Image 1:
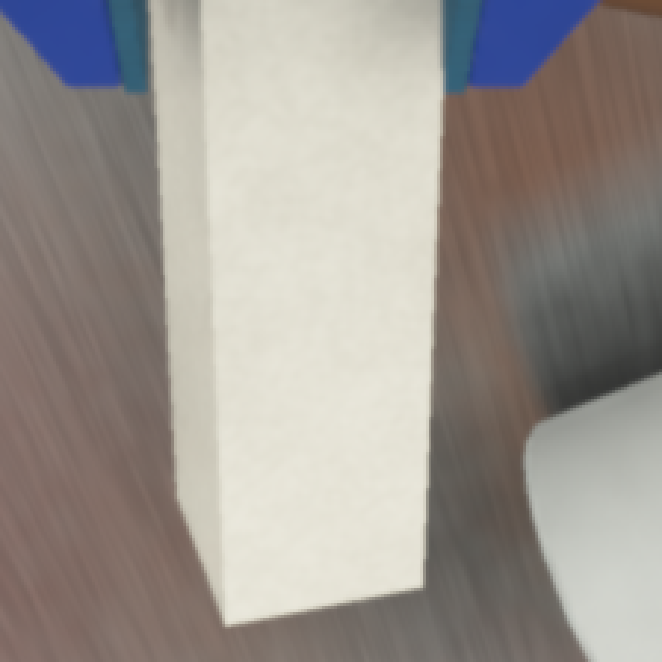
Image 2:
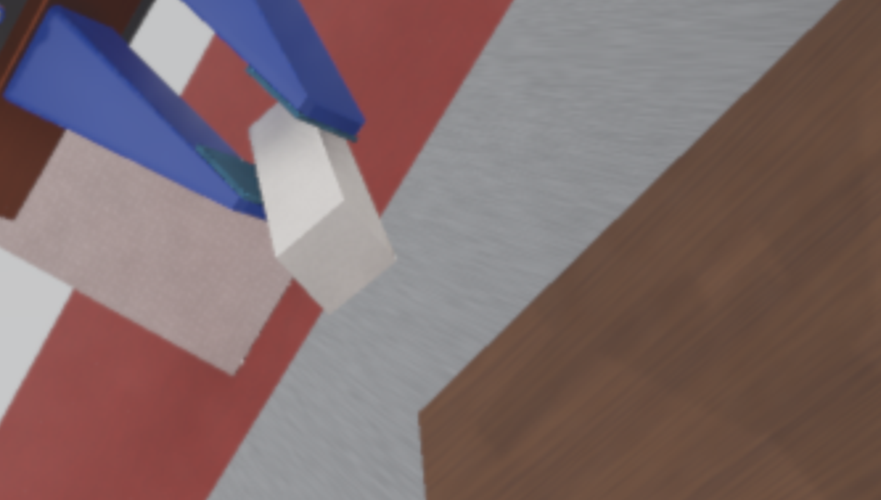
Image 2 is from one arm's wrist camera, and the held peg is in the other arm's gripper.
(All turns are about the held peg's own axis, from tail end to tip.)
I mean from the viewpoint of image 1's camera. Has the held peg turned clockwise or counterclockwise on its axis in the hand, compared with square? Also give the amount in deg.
16° counterclockwise

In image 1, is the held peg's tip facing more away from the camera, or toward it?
Away

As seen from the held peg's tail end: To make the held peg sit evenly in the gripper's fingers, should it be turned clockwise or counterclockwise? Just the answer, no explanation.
Clockwise
